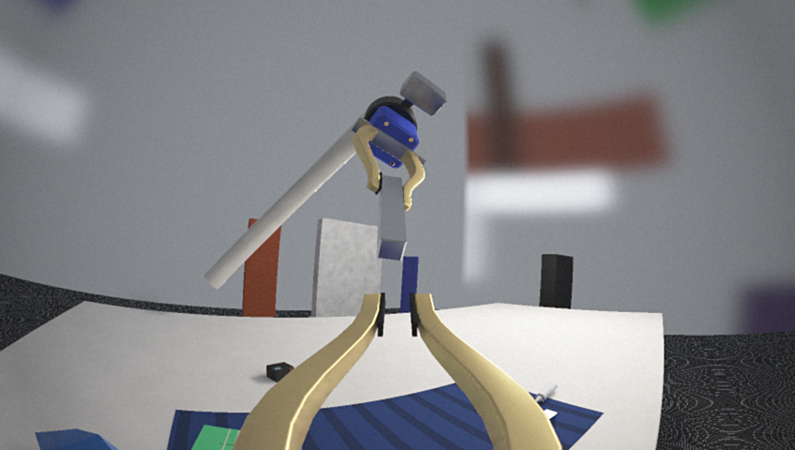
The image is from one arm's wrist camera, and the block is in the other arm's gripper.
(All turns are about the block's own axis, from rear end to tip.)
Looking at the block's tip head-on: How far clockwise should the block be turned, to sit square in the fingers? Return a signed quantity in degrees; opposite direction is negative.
24.8
